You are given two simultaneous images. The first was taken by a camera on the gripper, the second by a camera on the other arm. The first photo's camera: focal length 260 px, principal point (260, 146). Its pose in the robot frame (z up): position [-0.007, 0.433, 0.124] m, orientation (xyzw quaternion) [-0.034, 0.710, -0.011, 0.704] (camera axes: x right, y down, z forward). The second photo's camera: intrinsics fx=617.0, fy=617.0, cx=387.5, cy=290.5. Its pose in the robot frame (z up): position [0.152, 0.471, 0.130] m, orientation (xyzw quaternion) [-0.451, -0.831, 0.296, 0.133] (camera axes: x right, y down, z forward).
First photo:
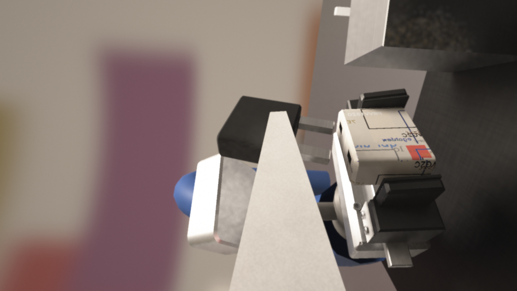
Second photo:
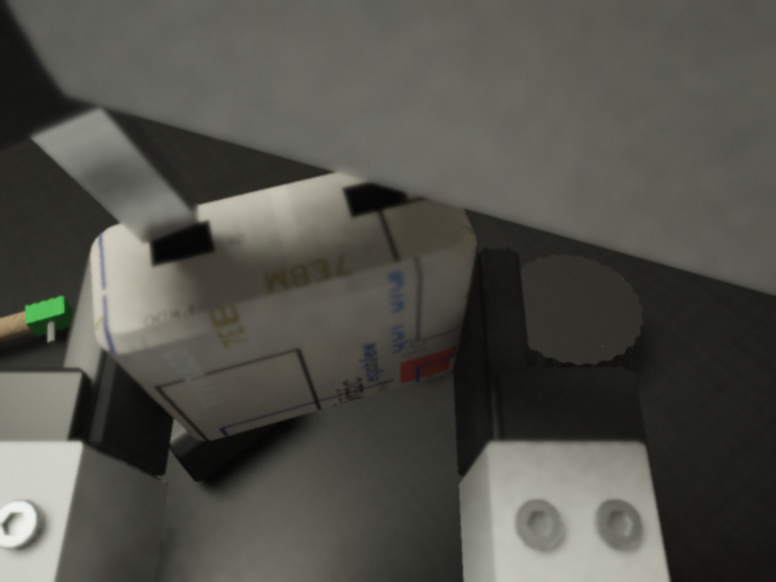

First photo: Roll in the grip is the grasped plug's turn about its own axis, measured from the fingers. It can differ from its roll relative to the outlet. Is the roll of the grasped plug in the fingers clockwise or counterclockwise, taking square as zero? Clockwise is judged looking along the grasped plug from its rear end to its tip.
Counterclockwise
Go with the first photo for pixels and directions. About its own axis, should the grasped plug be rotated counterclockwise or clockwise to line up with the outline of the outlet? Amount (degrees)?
Counterclockwise, 1°
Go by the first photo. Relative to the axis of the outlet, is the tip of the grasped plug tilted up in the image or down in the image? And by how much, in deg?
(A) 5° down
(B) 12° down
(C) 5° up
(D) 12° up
B
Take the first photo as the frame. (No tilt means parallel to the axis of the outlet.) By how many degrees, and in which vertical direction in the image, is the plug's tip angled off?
12° down
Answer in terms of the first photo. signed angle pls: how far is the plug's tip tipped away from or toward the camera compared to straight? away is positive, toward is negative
-7°
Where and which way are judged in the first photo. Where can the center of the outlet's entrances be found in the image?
(344, 141)
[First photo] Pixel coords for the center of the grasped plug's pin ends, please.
(331, 142)
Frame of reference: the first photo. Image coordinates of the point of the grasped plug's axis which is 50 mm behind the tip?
(235, 124)
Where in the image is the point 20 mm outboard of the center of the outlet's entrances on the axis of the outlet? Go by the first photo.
(303, 142)
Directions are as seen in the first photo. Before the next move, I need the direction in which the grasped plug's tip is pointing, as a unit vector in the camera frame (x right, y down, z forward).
[0.96, 0.19, -0.20]
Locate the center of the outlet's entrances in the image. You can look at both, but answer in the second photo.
(280, 218)
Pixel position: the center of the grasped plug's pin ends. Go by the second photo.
(269, 182)
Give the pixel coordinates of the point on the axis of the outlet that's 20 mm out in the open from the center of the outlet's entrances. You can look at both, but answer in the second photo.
(238, 73)
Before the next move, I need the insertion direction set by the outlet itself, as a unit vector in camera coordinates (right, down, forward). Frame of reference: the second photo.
[0.02, 0.50, 0.87]
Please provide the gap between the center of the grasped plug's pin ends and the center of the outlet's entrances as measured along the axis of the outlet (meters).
0.006 m
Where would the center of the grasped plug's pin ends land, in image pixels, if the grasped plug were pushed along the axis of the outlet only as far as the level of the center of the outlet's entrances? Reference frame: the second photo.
(280, 218)
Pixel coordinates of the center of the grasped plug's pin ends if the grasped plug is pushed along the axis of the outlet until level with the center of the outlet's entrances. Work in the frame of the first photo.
(344, 141)
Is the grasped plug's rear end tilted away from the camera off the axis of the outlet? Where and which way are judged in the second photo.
Yes
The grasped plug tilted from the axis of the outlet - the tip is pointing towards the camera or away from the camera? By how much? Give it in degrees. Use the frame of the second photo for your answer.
Towards, 5°
